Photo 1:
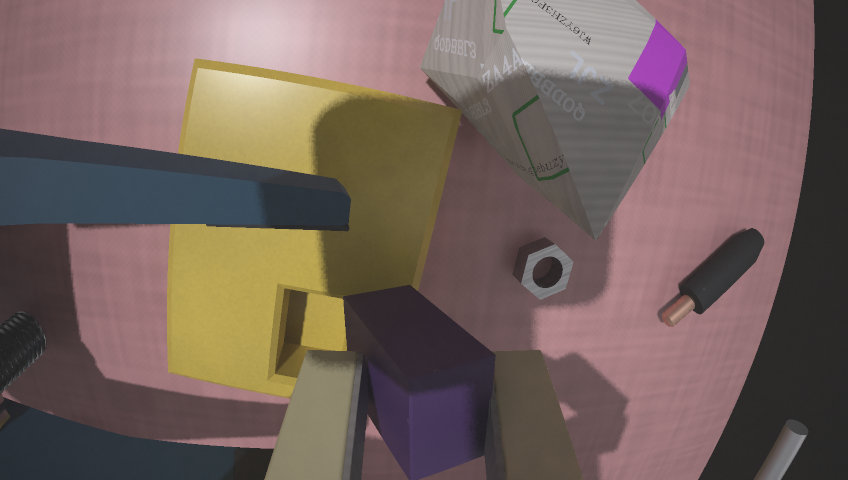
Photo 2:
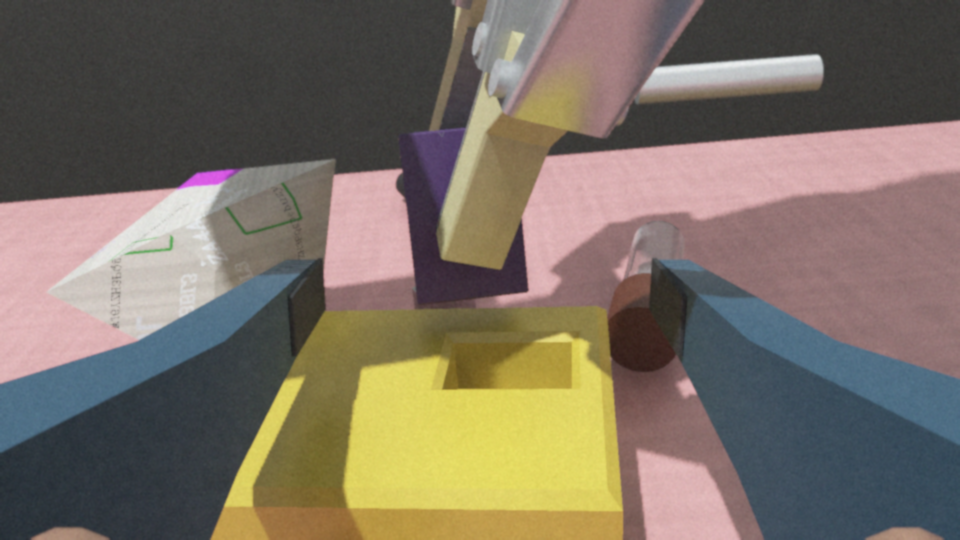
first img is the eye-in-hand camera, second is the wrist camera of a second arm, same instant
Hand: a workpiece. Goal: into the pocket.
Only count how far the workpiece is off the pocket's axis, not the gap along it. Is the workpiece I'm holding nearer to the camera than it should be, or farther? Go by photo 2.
It's farther than it should be.
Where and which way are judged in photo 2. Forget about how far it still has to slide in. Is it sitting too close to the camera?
No
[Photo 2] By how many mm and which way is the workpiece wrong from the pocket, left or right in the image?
5.6 mm left
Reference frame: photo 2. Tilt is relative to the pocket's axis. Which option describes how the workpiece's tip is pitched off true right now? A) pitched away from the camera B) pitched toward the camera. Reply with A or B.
B
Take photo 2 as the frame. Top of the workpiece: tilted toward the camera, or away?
Away
